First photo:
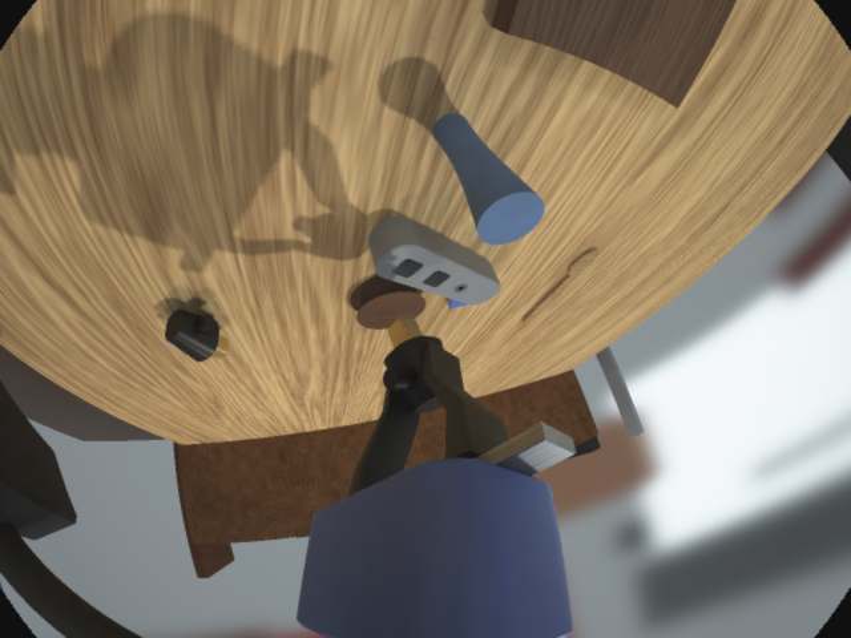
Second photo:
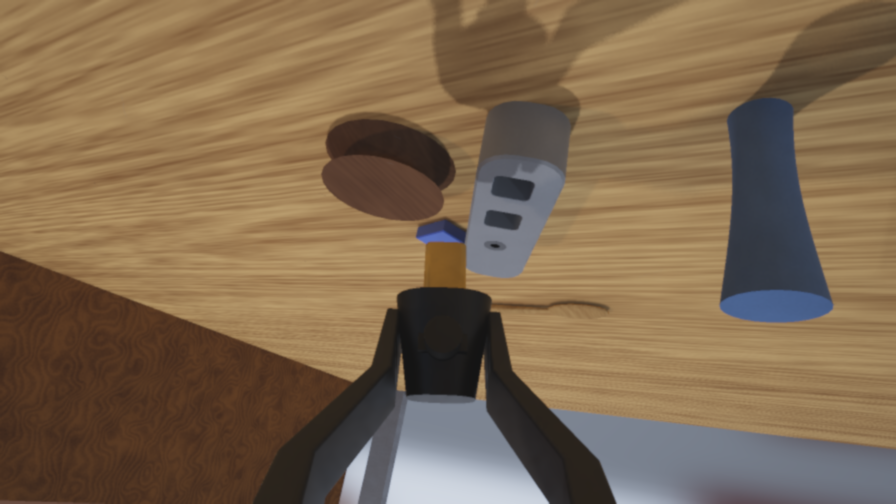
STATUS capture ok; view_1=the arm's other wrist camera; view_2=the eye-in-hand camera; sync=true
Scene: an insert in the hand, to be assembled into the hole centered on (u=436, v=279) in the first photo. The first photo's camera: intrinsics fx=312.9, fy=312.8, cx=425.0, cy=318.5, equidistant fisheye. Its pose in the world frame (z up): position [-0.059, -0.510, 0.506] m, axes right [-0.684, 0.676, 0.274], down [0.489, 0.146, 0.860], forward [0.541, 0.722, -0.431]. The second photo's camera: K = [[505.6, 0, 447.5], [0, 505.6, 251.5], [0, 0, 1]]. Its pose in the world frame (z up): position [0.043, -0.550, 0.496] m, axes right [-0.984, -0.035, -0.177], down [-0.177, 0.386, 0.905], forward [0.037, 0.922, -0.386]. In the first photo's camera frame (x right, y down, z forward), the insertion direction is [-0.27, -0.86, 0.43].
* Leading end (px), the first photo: (401, 325)
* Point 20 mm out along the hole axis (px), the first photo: (446, 305)
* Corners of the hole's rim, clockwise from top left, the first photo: (421, 283), (437, 269), (452, 275), (436, 288)
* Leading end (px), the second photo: (445, 249)
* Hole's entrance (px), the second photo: (502, 220)
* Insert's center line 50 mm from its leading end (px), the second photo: (440, 397)
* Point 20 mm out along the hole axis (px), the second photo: (495, 265)
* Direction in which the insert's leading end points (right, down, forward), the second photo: [0.03, -0.92, 0.39]
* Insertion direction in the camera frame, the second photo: [0.18, -0.91, 0.39]
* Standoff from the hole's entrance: 26 mm
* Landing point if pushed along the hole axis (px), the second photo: (458, 185)
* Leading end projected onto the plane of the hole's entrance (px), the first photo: (391, 288)
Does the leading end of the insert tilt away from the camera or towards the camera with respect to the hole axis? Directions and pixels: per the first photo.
Away
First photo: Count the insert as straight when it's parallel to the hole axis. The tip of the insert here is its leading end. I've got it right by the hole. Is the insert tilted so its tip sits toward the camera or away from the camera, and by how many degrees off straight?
Tip away from the camera, 5°
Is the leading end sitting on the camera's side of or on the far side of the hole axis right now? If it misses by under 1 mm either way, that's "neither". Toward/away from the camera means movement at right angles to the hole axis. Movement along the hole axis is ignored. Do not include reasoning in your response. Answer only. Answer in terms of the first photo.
Camera's side
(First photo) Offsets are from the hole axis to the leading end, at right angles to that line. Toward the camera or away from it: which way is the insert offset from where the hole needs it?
Toward
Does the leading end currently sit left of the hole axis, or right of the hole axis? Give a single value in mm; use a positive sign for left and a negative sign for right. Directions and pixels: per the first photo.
+29
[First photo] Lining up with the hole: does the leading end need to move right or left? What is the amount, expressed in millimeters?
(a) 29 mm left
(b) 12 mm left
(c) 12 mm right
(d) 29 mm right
d
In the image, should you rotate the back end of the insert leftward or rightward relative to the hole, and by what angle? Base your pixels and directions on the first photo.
Leftward, 7°
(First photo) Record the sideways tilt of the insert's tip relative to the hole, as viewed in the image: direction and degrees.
Left, 7°
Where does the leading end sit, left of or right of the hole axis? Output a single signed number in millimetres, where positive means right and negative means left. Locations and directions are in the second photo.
-19
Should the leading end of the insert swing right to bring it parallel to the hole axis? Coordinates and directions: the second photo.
Yes
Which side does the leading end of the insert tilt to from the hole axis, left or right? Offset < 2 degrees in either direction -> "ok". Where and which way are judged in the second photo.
Left
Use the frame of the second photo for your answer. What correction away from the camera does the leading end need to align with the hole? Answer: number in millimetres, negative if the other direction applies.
+22
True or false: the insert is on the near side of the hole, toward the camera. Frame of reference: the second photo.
True
